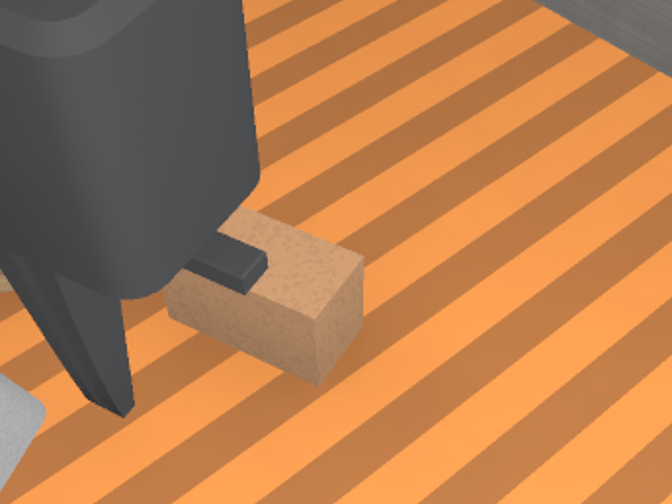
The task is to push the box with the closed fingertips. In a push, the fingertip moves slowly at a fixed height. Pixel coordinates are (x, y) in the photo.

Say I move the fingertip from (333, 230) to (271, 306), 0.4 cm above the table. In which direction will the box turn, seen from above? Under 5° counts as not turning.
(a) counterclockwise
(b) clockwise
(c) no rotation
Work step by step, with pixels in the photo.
In the photo, it goes mostly down.
The center of mass is at (261, 288). Projected to the push's height, it's at (264, 314).
The push's line passes through the center of mass.
Pushing down, through the center of mass, slides it with almost no turn.
Answer: c
